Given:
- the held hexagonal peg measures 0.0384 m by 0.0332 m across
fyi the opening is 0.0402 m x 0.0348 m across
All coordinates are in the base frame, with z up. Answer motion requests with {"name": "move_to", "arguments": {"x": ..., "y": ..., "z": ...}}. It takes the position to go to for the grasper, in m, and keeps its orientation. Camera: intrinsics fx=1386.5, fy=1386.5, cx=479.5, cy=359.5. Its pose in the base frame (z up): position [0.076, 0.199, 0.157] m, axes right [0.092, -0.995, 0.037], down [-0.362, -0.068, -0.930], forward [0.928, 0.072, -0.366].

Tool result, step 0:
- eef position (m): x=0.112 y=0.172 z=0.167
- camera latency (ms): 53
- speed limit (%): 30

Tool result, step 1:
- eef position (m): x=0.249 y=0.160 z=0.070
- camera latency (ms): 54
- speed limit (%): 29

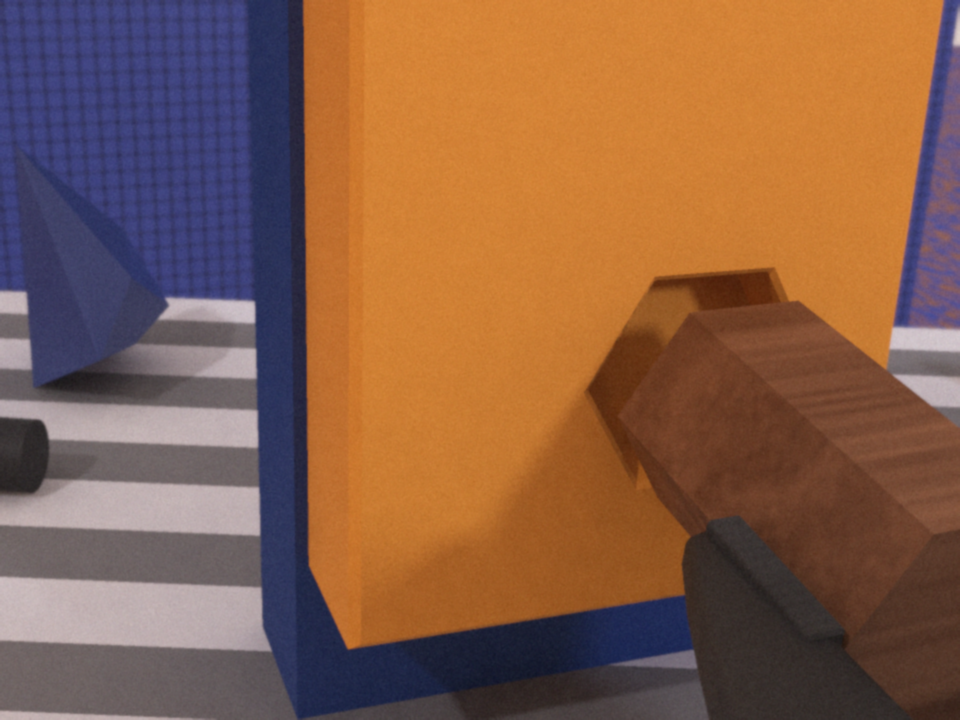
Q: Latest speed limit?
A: 29%
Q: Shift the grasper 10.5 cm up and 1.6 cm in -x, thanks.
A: {"name": "move_to", "arguments": {"x": 0.233, "y": 0.160, "z": 0.175}}
